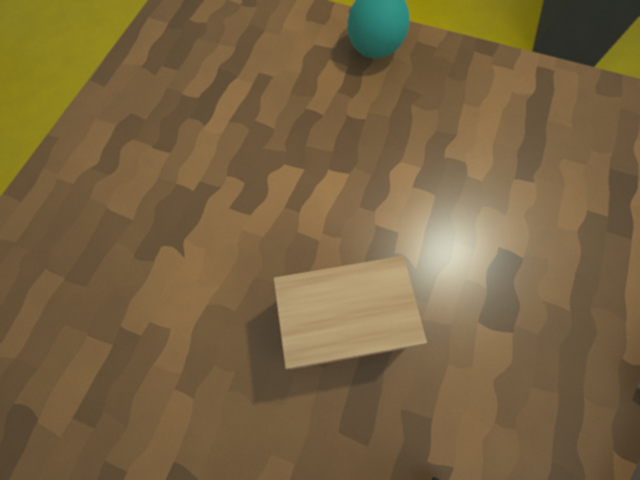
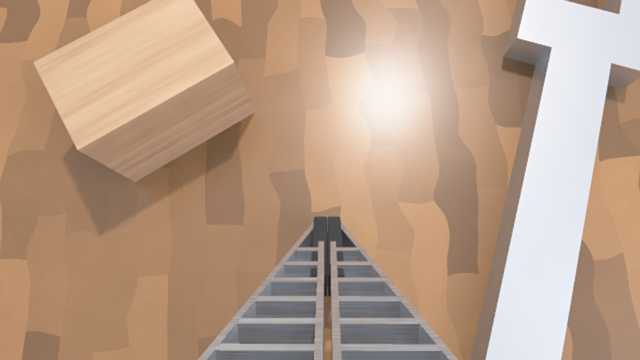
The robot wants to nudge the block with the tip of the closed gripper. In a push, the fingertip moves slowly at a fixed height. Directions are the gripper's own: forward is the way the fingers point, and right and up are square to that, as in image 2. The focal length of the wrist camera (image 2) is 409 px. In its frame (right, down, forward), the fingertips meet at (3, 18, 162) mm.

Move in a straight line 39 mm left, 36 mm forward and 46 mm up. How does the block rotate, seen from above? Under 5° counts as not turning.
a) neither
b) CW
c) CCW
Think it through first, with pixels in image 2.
The push goes from (327, 226) to (236, 91).
In image 2, it goes mostly up.
The center of mass is at (157, 90). Projected to the push's height, it's at (170, 106).
The push's line passes right of the center of mass.
Pushing up, right of the center of mass, turns it counterclockwise.
Answer: c
